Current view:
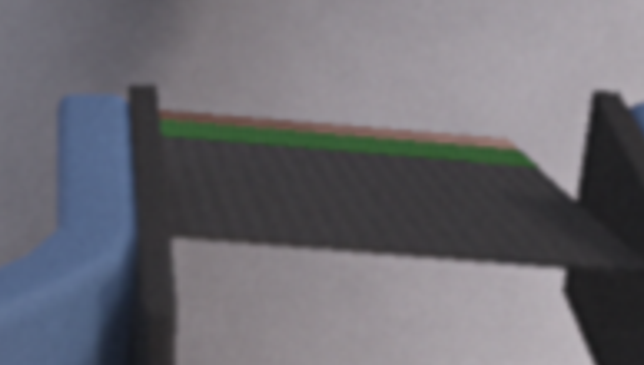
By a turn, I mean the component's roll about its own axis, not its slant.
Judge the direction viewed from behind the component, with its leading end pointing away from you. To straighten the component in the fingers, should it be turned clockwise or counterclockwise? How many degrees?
counterclockwise, 4°

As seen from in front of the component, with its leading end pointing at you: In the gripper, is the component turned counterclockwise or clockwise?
counterclockwise
